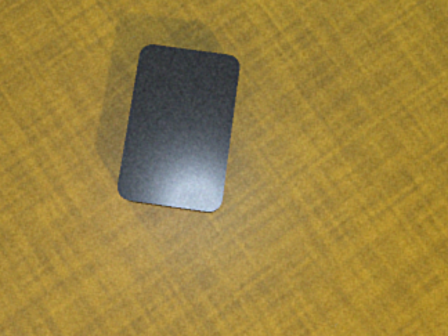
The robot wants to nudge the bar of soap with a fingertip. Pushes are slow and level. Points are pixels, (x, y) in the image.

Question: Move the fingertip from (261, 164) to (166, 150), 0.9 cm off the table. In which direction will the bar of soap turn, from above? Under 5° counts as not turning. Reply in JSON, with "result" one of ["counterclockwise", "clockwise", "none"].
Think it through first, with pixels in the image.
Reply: In the image, it goes mostly left.
The center of mass is at (180, 129).
The push's line passes below the center of mass.
Pushing left, below the center of mass, turns it clockwise.
Answer: {"result": "clockwise"}
